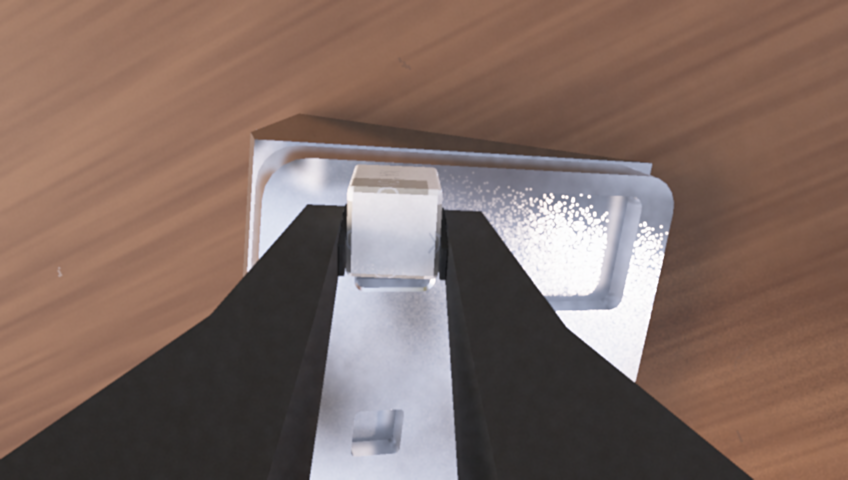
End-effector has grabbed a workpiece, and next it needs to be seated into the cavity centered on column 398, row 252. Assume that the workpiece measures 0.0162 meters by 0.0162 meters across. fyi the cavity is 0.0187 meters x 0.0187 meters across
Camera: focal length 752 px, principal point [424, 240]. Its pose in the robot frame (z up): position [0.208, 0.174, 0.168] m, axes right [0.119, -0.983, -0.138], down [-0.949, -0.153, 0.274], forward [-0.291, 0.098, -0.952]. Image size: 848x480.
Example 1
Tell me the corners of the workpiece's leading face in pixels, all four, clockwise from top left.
[359, 168], [432, 171], [428, 240], [358, 238]
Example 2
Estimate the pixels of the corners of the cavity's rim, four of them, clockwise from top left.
[364, 213], [440, 215], [430, 288], [356, 288]
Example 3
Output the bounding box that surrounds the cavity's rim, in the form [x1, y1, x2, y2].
[356, 213, 440, 288]
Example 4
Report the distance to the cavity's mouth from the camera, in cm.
17.8 cm
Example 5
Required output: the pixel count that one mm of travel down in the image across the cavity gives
4.0
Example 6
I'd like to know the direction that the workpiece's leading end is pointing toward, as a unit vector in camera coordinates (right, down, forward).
[-0.03, -0.27, 0.96]
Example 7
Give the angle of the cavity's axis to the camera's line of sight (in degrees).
25 deg
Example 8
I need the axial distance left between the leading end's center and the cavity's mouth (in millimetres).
21.0 mm
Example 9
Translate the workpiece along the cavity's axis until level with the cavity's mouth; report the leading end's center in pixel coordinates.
[369, 179]
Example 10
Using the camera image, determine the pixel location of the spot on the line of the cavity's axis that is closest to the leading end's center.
[426, 284]
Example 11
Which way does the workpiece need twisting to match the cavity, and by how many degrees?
Clockwise, 4°
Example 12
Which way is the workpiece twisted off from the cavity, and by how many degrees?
Counterclockwise, 4°
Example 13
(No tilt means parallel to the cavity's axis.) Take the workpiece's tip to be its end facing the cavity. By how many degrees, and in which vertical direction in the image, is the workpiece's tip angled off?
3° down
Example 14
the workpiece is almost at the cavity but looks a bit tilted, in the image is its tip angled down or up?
its tip is angled down.
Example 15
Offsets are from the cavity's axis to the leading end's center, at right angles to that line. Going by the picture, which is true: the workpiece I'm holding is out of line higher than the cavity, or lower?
higher
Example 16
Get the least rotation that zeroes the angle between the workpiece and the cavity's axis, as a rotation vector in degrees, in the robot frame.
[17, -1, -1]
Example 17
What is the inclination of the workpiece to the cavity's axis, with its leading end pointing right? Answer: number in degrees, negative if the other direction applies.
16
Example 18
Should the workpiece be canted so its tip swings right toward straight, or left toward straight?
Left
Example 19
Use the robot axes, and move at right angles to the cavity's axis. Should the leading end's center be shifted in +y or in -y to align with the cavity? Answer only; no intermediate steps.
-y
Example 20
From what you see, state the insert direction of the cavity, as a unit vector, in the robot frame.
[0.00, 0.44, -0.90]
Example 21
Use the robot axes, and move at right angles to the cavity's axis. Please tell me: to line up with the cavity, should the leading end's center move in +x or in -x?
-x
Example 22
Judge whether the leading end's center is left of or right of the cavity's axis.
left
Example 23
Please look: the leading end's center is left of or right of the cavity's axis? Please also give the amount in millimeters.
left, 6.6 mm
